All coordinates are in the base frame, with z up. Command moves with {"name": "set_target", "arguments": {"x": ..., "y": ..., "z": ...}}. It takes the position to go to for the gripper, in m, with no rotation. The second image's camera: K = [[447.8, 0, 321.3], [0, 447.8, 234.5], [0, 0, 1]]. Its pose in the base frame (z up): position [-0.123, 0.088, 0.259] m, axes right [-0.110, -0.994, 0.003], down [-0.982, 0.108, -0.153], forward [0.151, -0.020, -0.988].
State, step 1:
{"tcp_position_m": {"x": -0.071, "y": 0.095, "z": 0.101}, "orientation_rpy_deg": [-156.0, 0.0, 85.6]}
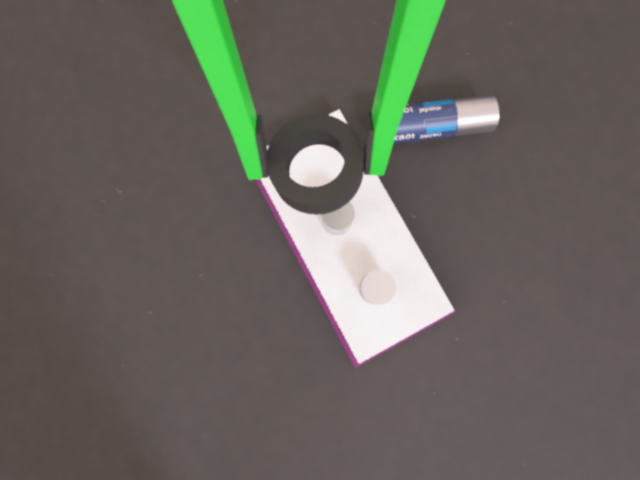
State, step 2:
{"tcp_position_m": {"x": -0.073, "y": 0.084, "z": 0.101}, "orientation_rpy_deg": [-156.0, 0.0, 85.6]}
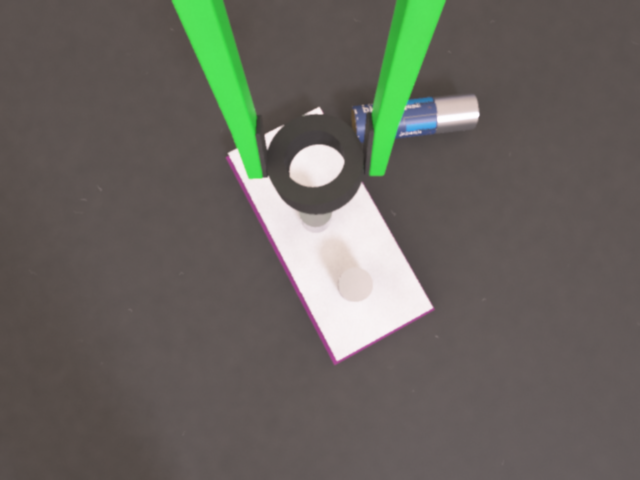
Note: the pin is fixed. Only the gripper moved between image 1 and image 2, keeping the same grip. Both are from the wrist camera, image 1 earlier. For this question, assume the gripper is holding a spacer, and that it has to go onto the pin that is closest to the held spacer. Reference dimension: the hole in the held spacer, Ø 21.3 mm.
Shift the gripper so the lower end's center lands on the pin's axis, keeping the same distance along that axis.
{"name": "set_target", "arguments": {"x": -0.075, "y": 0.086, "z": 0.101}}

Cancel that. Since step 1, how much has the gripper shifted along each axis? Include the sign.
{"x": -0.002, "y": -0.011, "z": 0.000}

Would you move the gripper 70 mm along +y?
{"name": "set_target", "arguments": {"x": -0.073, "y": 0.154, "z": 0.101}}
